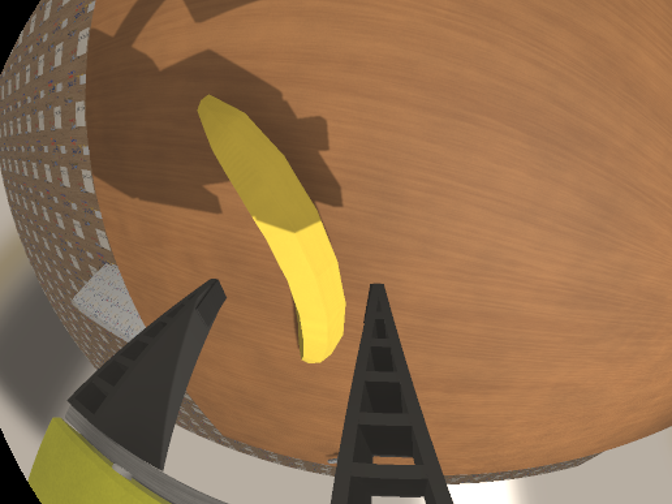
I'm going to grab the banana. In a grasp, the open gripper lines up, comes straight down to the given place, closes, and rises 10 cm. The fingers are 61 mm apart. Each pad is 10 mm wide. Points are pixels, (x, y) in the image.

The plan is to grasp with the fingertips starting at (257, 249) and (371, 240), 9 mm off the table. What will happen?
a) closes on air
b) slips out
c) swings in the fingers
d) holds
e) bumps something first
d
